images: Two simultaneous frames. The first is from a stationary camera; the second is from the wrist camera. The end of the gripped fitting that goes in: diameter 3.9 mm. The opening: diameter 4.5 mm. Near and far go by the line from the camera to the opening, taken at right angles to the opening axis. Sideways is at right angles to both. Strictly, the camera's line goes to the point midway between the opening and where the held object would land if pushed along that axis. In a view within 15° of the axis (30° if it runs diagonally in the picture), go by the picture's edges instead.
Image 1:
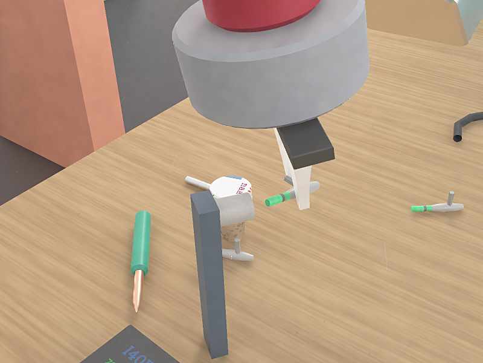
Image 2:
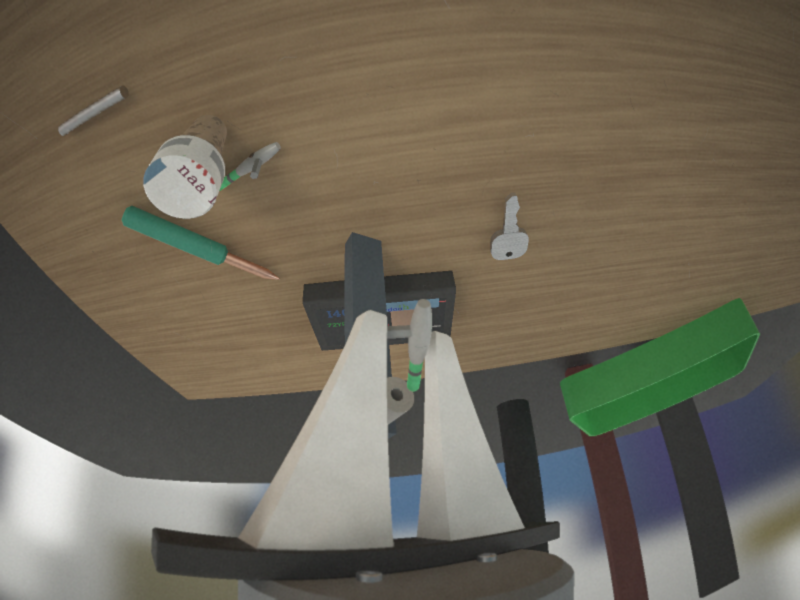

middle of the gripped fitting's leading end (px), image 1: (267, 202)
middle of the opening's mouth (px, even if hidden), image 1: (250, 205)
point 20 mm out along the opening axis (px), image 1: (290, 196)
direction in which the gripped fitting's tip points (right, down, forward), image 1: [-0.73, 0.23, -0.64]
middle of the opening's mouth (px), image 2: (397, 394)
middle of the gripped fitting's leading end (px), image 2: (412, 387)
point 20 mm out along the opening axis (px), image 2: (429, 368)
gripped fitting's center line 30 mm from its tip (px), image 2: (421, 319)
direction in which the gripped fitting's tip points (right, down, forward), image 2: [-0.04, 0.75, 0.66]
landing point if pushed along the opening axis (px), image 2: (400, 396)
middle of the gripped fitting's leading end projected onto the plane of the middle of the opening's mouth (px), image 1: (251, 206)
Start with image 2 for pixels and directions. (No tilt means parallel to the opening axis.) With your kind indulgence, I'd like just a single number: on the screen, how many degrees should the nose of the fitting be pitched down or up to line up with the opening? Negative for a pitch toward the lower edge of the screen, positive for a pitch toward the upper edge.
+24°
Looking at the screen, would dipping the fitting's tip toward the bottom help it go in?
No
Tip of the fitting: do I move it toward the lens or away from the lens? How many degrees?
Toward the lens, 11°
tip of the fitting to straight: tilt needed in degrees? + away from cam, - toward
-11°
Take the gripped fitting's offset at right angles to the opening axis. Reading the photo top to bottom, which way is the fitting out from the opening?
Toward the bottom
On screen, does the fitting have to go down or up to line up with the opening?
Up
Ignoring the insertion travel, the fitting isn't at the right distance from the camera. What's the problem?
It's too far from the camera.
